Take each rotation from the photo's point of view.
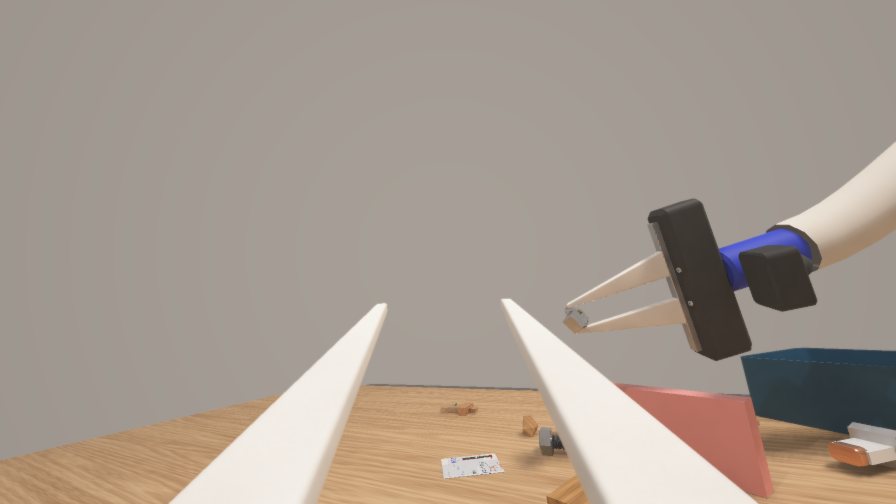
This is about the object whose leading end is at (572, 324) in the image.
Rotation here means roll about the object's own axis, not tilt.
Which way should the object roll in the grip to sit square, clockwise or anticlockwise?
clockwise
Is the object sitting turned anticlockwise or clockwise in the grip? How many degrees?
29° anticlockwise
